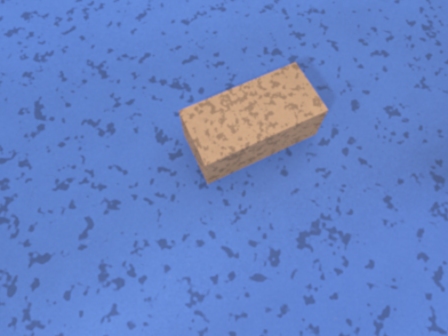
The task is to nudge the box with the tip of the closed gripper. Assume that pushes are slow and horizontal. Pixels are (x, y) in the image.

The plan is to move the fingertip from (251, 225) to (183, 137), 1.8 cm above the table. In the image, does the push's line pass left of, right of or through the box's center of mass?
Left of it

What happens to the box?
It slides, and turns clockwise by about 35° (seen from above).
